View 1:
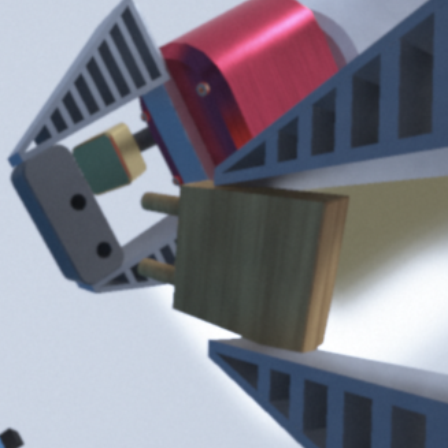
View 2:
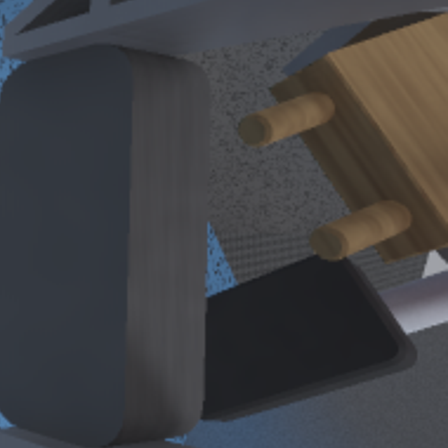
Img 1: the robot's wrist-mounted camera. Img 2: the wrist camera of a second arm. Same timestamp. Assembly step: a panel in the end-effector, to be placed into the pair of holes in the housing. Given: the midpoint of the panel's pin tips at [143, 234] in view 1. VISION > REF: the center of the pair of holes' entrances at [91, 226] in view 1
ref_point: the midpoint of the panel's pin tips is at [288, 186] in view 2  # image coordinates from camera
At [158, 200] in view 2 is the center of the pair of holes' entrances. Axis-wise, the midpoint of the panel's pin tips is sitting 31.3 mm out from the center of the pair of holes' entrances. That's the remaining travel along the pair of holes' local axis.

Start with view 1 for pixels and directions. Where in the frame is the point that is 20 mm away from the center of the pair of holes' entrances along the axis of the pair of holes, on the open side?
[119, 224]
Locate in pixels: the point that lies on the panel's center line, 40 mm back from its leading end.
[282, 269]
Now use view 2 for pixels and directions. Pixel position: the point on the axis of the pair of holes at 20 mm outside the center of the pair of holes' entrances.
[243, 207]
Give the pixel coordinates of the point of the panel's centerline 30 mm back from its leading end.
[415, 136]
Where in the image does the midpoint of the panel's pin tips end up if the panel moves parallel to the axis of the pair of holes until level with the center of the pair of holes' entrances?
[160, 175]
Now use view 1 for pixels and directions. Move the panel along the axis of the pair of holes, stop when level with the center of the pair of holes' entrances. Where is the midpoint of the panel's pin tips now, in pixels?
[96, 234]
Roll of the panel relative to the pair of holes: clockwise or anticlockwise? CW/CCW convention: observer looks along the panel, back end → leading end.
clockwise
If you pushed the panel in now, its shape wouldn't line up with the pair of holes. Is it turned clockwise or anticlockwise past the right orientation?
It's turned clockwise past it.
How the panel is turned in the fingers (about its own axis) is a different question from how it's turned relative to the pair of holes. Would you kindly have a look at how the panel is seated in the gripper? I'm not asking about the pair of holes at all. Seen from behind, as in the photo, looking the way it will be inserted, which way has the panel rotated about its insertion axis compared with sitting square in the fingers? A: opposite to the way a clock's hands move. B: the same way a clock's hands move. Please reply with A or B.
A
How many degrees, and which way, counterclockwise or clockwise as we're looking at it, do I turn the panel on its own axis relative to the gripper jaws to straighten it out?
14.2 degrees clockwise
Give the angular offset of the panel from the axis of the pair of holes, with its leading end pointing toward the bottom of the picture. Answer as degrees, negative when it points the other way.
-12.6
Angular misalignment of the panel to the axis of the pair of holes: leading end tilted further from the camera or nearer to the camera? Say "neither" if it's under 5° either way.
nearer
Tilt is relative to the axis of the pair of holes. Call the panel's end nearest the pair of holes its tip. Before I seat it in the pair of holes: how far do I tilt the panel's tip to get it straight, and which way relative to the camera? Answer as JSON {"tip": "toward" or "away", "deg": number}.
{"tip": "away", "deg": 17.1}
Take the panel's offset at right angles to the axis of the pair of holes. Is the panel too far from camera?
Yes
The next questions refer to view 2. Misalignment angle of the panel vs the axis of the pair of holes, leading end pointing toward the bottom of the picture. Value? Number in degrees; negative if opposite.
20.1
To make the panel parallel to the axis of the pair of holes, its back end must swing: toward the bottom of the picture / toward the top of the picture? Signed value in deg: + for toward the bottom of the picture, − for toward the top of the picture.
20.1
